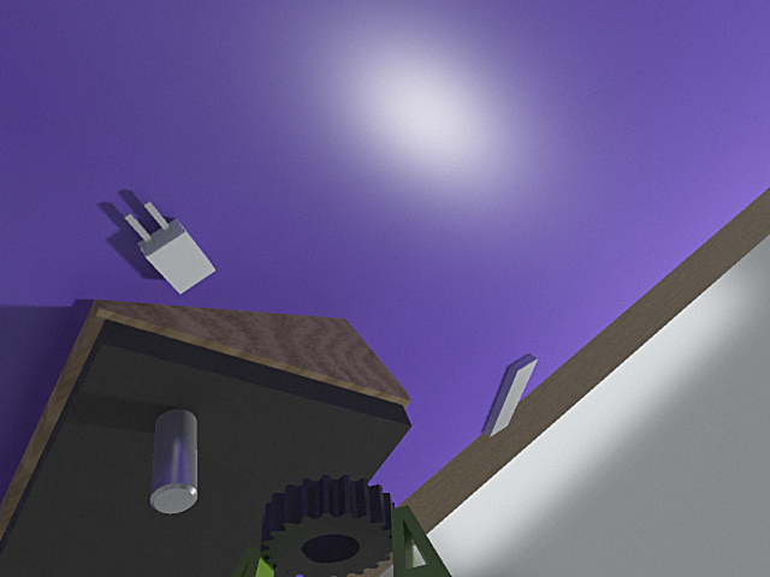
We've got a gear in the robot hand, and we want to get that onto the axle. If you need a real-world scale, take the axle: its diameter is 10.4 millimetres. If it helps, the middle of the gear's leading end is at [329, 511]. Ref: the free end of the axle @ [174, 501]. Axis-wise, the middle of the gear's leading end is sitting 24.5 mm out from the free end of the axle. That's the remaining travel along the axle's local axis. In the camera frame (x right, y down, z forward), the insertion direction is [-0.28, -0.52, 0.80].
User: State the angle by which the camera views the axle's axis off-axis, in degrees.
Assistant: 51°
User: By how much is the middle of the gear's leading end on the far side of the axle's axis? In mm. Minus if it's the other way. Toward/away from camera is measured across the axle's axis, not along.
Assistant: -19
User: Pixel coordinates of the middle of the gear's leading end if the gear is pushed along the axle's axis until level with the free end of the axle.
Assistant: [308, 422]
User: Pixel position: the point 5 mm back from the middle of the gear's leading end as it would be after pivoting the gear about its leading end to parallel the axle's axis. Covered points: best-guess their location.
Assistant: [335, 534]
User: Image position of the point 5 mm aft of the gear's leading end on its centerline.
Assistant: [330, 536]
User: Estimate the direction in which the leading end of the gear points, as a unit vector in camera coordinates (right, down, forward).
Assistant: [-0.10, -0.62, 0.77]
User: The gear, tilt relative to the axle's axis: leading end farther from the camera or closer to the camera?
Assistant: Closer
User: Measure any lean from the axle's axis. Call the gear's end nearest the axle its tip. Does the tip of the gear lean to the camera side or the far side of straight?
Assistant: It leans to the camera side, by 7°.
